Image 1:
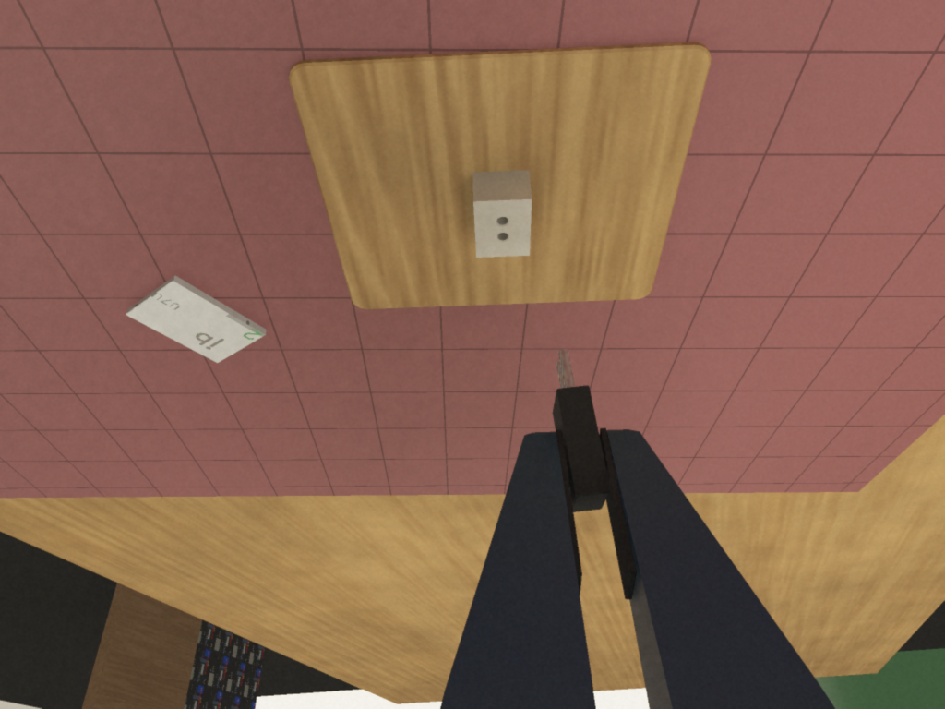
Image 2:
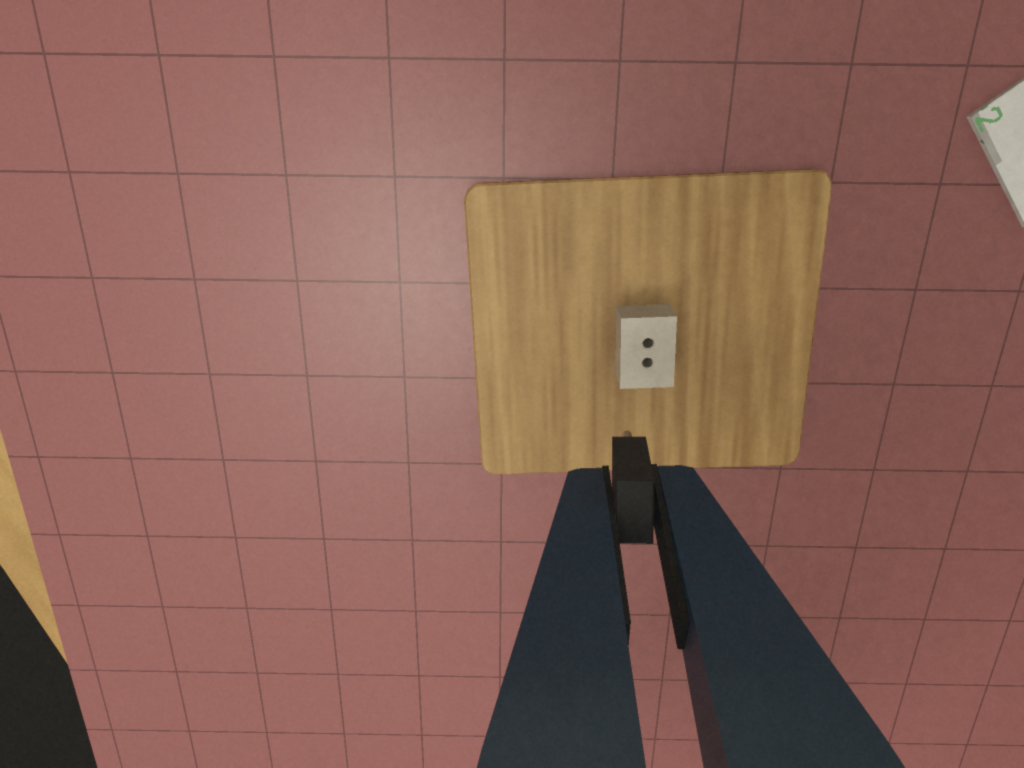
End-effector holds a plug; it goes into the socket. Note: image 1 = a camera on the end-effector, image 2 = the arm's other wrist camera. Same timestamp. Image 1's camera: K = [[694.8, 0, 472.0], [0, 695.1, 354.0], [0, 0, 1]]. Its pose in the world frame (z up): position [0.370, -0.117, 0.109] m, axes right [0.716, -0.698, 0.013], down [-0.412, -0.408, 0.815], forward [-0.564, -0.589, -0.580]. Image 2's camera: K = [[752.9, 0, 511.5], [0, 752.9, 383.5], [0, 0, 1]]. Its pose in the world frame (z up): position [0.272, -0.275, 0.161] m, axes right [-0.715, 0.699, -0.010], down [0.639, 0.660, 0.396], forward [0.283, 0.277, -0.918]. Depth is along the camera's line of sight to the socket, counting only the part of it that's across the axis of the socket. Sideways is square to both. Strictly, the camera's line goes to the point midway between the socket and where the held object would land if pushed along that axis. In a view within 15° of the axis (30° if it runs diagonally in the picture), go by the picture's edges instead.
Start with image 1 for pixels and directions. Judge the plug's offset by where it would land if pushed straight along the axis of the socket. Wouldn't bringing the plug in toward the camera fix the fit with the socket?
No
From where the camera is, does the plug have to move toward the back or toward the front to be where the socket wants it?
back
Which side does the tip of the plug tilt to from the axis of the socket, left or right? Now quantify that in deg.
Left, 4°
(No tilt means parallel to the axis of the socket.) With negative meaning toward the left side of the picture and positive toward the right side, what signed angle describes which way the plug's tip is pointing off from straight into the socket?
-4°
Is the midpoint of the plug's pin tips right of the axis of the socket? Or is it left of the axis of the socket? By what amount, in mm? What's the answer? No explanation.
Right, 10.5 mm
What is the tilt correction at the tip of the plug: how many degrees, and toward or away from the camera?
8° away from the camera
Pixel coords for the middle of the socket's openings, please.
[502, 229]
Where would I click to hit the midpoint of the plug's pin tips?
[562, 357]
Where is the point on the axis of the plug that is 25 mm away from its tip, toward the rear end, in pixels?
[585, 478]
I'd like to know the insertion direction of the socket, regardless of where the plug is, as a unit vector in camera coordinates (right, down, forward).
[-0.01, -0.81, 0.58]
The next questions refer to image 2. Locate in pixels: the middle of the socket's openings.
[647, 353]
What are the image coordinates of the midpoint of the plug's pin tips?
[626, 447]
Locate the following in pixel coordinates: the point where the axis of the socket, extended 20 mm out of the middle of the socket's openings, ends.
[662, 386]
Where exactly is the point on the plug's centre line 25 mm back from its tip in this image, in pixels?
[632, 500]
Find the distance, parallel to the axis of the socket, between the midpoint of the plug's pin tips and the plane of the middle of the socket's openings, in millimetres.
40.1 mm
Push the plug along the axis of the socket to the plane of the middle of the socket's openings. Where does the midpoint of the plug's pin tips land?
[605, 370]
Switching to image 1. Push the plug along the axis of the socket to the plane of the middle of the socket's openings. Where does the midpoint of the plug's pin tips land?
[546, 215]
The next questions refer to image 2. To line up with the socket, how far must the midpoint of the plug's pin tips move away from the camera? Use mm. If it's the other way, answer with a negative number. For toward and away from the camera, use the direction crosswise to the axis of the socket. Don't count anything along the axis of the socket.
-0.5
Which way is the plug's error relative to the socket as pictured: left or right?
Left
